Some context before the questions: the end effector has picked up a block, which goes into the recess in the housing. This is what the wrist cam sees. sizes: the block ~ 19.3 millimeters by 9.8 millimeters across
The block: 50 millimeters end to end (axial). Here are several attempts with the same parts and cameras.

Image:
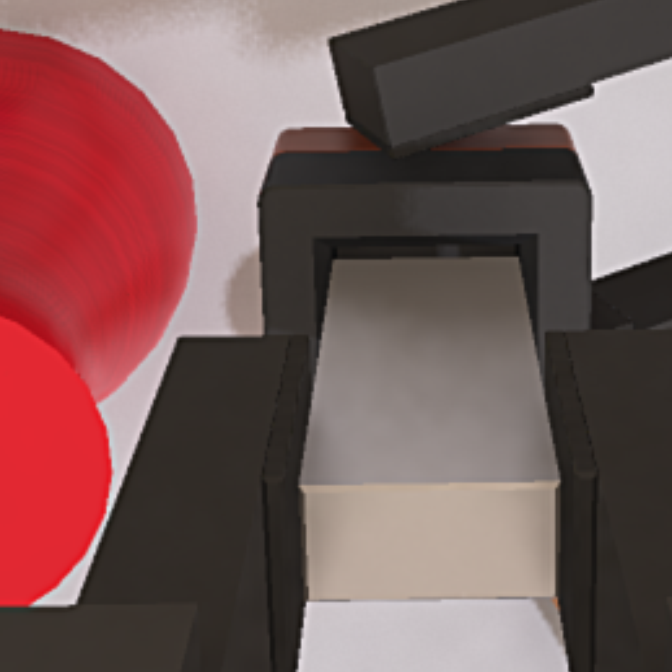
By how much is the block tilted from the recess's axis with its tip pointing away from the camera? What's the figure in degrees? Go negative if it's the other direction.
0
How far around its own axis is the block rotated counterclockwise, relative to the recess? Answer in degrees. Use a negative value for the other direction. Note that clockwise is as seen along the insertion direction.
0
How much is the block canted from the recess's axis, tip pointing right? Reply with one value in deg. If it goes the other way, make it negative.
0
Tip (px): x=426, y=300
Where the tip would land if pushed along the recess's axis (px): x=426, y=298

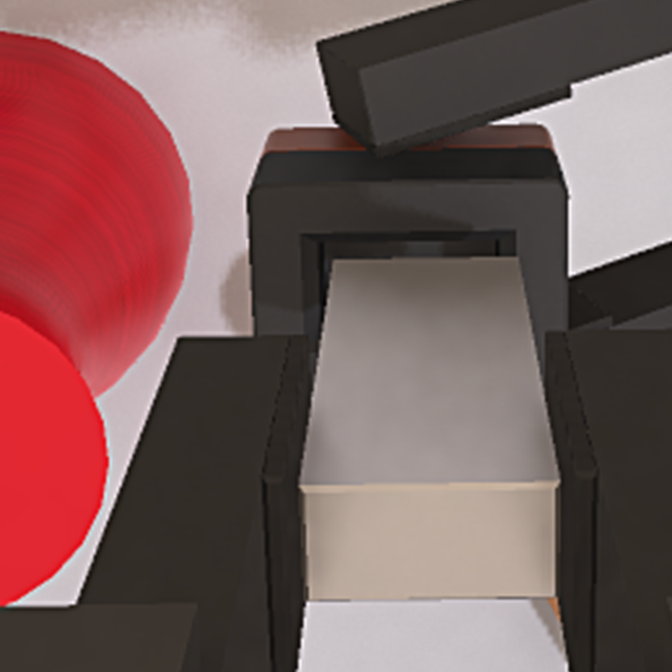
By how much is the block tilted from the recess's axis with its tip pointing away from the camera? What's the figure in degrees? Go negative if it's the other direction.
0
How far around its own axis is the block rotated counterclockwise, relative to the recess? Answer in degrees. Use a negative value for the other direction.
0
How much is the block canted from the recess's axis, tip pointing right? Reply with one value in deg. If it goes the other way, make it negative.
0
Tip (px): x=426, y=300
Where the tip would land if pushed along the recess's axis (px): x=426, y=278

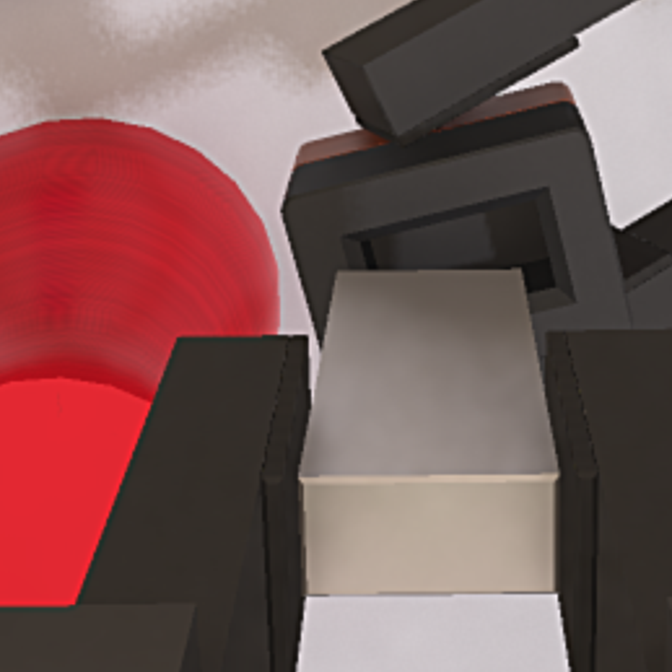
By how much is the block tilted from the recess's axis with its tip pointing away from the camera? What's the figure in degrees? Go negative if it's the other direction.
2
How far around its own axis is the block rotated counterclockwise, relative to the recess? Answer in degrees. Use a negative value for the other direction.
-13
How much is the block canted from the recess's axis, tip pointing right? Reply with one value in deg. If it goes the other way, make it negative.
0
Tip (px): x=429, y=313
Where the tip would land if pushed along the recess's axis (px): x=429, y=285

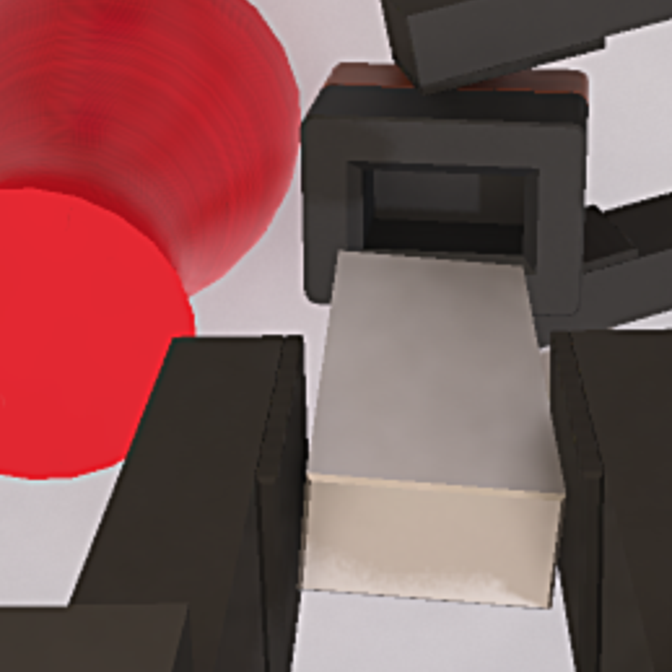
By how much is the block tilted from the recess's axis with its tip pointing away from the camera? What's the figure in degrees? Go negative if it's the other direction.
5
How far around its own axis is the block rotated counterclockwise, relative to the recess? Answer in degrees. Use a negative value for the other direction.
-5
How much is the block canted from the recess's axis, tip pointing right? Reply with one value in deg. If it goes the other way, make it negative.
-6
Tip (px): x=426, y=300
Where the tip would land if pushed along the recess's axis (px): x=450, y=204
